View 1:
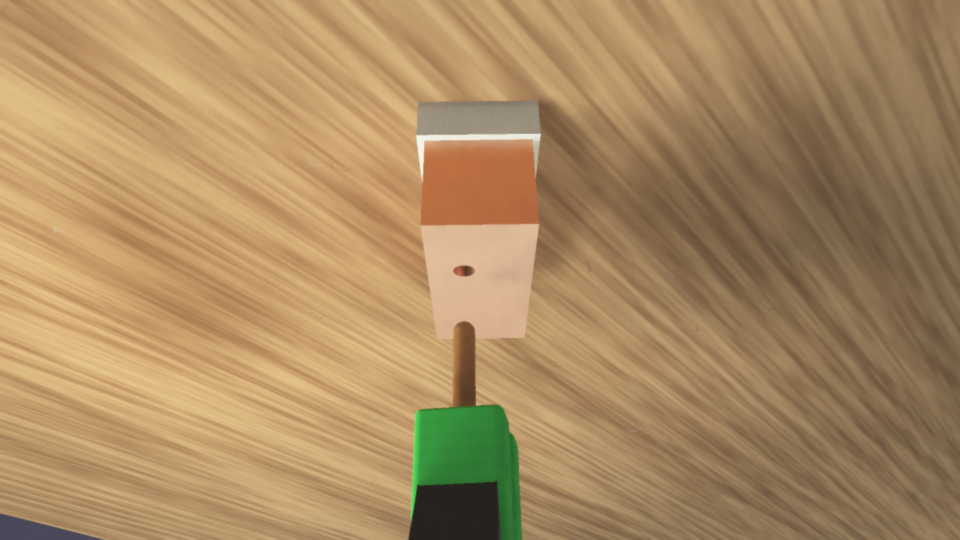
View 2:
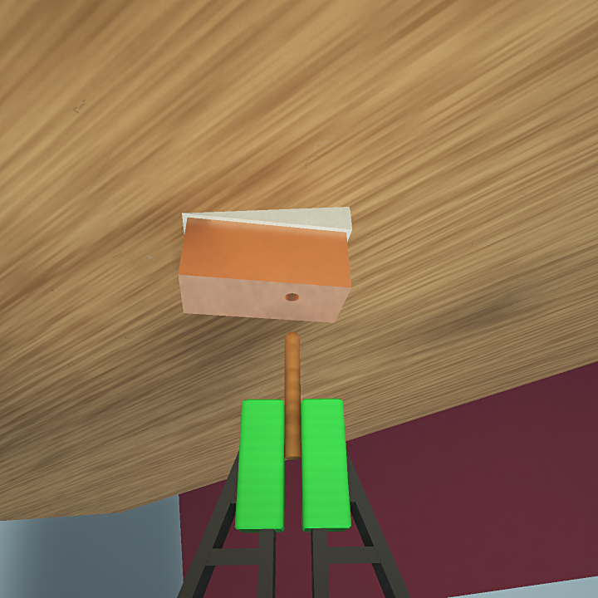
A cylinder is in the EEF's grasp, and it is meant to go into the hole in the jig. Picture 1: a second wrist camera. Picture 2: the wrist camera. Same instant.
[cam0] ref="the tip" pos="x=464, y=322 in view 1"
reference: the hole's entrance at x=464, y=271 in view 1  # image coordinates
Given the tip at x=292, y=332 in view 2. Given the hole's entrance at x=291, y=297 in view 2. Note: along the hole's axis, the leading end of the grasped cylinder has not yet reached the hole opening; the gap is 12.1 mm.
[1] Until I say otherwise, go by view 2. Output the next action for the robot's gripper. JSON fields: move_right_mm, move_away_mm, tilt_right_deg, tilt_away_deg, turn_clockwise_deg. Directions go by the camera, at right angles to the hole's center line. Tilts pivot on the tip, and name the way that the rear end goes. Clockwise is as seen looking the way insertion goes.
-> {"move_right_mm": 0.0, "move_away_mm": 0.0, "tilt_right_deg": 0, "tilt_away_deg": 0, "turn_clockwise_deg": 0}
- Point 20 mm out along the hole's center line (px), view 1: x=464, y=358
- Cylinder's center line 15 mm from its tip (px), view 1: x=464, y=393
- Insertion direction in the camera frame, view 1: [-0.01, -0.86, 0.52]
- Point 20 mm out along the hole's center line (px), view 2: x=292, y=357
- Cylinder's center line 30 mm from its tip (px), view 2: x=292, y=436
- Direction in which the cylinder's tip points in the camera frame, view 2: [-0.01, -0.86, 0.52]
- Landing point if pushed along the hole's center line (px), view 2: x=291, y=297
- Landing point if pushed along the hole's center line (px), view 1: x=464, y=271
